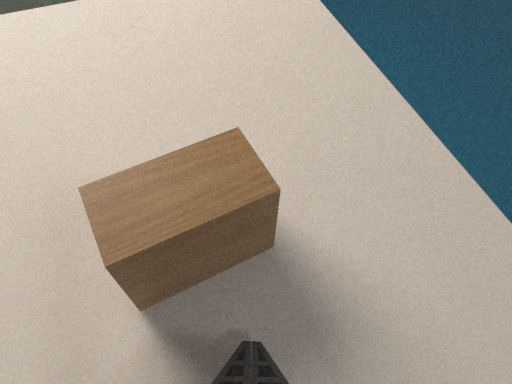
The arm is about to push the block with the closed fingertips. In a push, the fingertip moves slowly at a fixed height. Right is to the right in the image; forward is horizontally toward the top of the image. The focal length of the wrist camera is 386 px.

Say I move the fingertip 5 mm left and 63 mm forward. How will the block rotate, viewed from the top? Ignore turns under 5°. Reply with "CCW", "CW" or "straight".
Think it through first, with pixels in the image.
The push goes from (251, 352) to (242, 221).
In the image, it goes mostly up.
The center of mass is at (188, 221). Projected to the push's height, it's at (191, 233).
The push's line passes right of the center of mass.
Pushing up, right of the center of mass, turns it counterclockwise.
Answer: CCW
